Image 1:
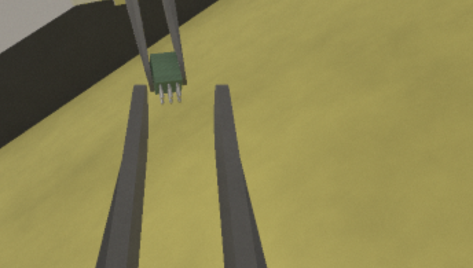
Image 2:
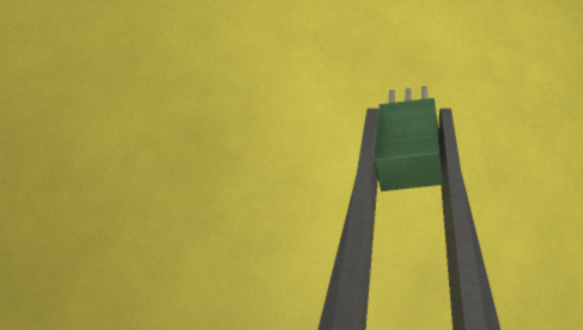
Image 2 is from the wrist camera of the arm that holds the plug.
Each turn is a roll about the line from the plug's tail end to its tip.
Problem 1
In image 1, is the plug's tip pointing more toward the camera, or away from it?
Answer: toward

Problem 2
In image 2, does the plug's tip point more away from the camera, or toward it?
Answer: away

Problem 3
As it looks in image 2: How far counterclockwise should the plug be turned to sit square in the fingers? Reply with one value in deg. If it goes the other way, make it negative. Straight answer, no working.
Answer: -7.7

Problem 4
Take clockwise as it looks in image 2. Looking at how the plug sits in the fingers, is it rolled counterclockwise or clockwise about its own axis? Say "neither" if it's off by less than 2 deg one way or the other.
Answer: counterclockwise
